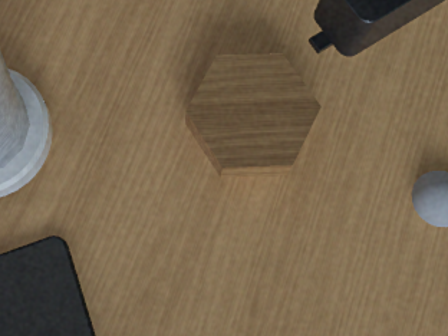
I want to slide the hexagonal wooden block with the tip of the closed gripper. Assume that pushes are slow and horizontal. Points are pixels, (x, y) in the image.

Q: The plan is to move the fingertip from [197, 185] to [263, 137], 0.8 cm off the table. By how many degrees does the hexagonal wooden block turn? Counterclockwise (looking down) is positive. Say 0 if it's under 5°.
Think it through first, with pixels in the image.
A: In the image, it goes mostly right.
The center of mass is at [251, 115].
The push's line passes below the center of mass.
Pushing right, below the center of mass, turns it counterclockwise.
Answer: 20
